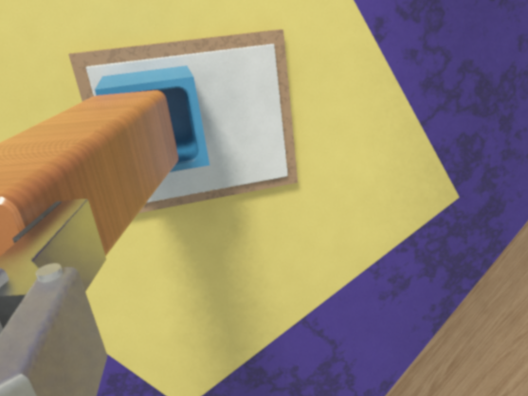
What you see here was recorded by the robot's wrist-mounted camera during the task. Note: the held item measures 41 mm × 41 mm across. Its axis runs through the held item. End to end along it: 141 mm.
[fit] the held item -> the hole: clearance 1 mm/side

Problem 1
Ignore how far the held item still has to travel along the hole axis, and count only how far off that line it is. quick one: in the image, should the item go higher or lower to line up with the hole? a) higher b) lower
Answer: b
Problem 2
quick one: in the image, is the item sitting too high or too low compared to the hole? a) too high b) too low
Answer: a
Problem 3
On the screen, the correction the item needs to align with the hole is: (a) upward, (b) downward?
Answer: (b) downward
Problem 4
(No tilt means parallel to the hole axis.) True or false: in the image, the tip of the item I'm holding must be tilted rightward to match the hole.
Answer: False
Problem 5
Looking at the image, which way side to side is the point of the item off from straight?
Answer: Right
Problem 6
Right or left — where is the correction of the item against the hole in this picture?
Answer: Right
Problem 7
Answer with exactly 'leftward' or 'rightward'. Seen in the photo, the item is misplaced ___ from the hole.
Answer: leftward
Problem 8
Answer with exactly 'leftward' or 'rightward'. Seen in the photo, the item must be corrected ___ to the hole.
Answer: rightward
